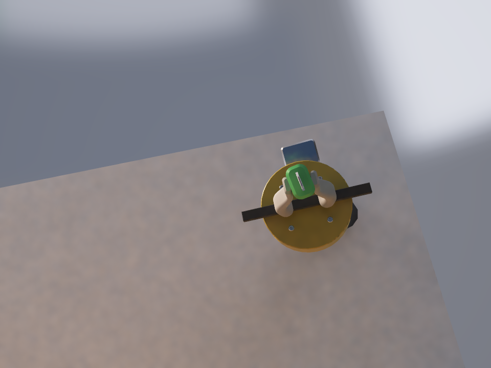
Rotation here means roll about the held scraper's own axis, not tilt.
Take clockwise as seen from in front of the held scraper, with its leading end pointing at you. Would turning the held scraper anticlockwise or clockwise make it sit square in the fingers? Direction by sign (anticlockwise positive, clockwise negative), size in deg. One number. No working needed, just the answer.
-9
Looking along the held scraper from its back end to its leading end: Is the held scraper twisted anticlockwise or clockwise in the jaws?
Clockwise
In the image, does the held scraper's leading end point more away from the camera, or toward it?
Toward
